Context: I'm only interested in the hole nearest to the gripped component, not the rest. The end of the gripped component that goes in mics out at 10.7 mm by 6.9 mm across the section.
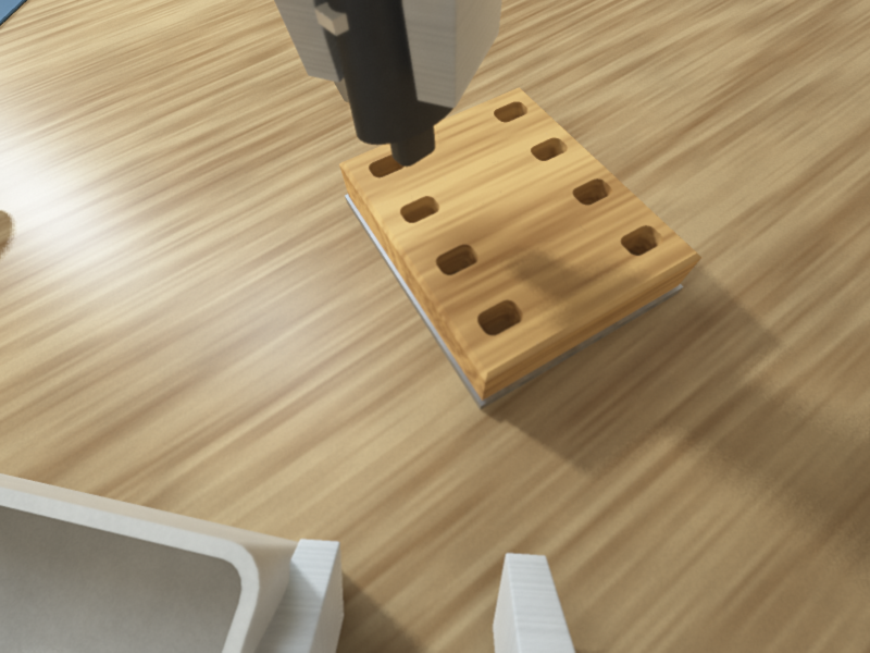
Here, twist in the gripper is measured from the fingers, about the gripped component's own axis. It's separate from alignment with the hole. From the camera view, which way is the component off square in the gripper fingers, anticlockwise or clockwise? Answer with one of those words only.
clockwise
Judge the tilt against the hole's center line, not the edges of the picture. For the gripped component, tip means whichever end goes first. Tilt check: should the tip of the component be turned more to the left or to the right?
left
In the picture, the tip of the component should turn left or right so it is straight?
left
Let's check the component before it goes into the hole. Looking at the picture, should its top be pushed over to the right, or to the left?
Right
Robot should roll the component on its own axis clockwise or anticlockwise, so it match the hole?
clockwise
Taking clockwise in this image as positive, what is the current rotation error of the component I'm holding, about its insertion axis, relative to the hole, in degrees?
-9.8°
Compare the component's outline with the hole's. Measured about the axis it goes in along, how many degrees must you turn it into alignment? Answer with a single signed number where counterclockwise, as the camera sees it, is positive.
-9.8 degrees
